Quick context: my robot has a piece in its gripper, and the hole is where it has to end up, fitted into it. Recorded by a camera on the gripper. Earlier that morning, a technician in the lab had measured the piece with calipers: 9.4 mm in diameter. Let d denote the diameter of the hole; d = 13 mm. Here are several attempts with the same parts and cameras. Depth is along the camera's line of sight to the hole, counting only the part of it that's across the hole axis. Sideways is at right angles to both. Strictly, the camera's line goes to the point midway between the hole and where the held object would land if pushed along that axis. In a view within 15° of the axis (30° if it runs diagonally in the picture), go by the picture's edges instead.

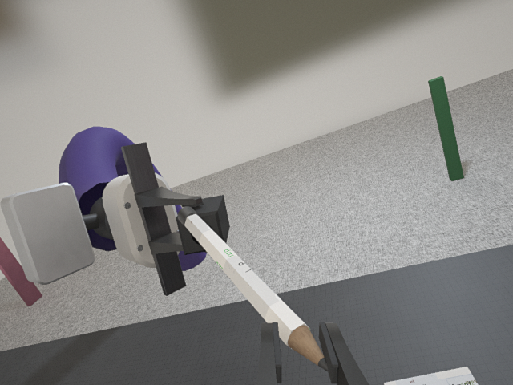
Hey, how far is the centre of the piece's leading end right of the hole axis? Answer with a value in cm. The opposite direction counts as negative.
-1.37
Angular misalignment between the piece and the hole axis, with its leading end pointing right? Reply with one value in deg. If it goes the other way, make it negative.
-31
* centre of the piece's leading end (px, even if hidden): (185, 213)
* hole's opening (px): (202, 234)
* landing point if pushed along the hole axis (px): (186, 212)

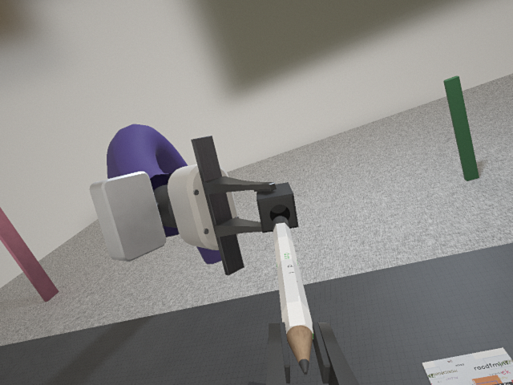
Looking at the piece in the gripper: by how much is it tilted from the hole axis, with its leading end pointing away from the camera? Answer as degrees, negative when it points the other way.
-3
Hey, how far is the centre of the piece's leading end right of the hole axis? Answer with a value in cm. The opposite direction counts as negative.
-0.09
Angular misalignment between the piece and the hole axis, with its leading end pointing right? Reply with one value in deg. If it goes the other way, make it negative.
1
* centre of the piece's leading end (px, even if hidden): (280, 223)
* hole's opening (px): (280, 214)
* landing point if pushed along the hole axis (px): (278, 216)

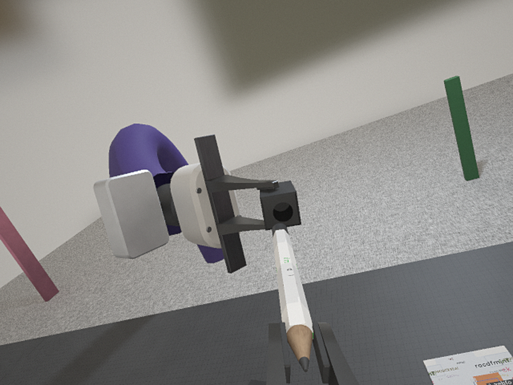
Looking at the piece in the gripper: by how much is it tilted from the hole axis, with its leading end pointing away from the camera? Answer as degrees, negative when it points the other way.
0
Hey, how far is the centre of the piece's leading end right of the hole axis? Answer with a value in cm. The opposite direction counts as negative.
-0.44
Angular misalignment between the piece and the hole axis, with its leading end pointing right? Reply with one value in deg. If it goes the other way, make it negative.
0
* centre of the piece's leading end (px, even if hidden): (279, 230)
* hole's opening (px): (283, 212)
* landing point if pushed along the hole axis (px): (278, 222)

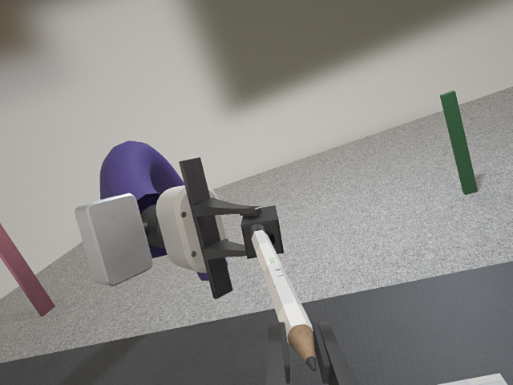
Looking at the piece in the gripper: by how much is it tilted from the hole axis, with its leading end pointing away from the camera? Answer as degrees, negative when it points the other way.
-2
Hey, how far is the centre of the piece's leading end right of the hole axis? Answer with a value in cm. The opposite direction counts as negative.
-0.47
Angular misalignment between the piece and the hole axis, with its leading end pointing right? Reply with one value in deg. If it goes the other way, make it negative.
-8
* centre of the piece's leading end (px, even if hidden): (256, 231)
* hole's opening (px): (264, 240)
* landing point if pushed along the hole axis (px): (257, 227)

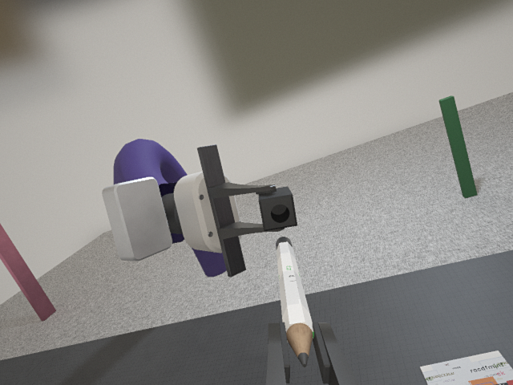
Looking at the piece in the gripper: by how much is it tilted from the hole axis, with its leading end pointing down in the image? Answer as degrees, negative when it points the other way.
2
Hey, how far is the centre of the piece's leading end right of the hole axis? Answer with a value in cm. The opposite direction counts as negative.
0.03
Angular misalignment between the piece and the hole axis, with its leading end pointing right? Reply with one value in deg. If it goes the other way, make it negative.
1
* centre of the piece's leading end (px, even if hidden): (283, 243)
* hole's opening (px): (280, 213)
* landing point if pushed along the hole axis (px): (280, 230)

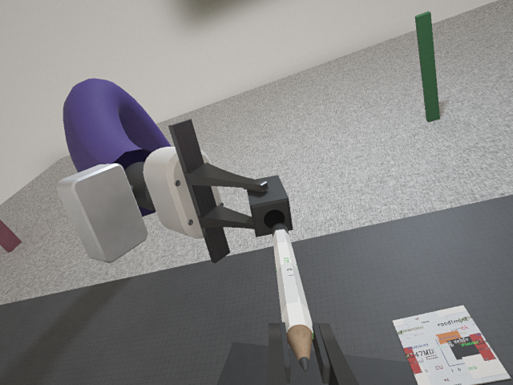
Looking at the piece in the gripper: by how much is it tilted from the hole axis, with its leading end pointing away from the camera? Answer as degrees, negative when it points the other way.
12
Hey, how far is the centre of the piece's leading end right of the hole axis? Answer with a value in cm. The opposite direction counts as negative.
0.10
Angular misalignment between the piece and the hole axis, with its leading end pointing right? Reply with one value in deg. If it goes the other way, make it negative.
3
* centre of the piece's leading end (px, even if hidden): (279, 230)
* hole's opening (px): (274, 219)
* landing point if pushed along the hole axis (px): (278, 225)

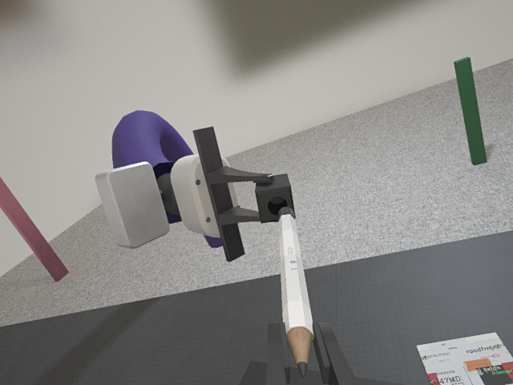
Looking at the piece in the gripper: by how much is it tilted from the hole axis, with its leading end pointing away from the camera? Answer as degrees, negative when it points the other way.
-3
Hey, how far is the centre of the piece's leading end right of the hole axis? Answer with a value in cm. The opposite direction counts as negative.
0.43
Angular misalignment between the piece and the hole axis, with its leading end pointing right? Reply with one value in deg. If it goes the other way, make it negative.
2
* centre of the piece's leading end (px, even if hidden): (285, 213)
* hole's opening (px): (277, 205)
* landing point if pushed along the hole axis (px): (283, 202)

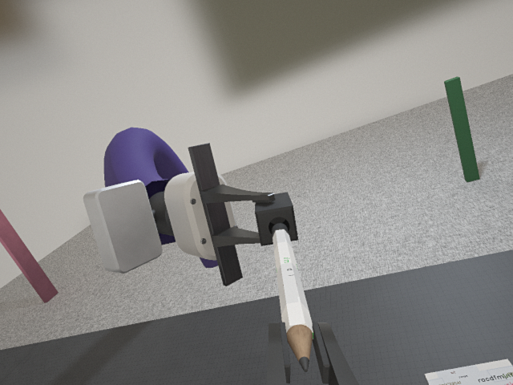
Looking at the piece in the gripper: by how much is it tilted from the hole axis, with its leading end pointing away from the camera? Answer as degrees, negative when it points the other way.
0
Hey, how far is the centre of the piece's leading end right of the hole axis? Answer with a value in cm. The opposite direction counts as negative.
0.00
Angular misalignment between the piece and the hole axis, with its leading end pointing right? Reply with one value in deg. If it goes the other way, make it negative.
0
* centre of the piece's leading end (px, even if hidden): (279, 230)
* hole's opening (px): (279, 227)
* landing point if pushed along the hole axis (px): (279, 227)
